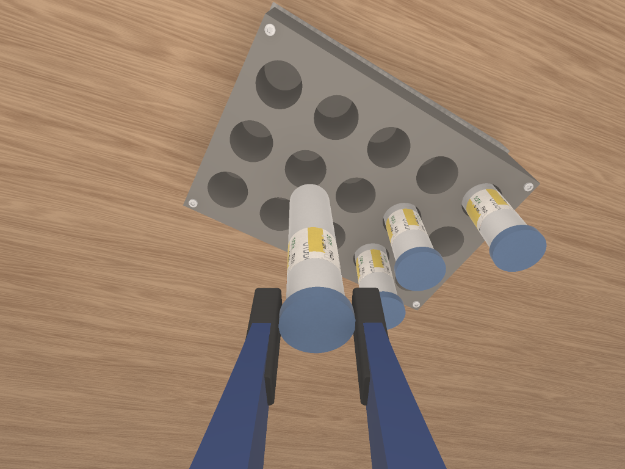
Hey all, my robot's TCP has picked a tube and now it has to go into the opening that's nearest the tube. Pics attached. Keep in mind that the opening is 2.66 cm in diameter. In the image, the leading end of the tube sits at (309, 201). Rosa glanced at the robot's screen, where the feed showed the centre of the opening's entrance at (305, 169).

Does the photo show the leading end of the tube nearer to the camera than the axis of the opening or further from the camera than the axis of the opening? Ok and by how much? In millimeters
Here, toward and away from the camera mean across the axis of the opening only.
Further, 8.3 mm

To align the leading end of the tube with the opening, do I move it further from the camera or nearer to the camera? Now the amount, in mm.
Nearer, 8.3 mm

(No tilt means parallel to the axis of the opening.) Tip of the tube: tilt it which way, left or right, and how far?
2.2° to the right

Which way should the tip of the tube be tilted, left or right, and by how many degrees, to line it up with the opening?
Right, 2.2 degrees

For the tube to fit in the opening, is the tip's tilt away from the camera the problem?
Yes

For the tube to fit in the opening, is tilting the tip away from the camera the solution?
No
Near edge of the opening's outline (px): (306, 150)
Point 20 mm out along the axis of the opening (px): (304, 183)
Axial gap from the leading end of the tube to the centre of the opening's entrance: 27.0 mm
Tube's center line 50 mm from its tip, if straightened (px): (308, 250)
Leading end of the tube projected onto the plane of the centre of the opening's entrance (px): (310, 181)
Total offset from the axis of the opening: 8.9 mm
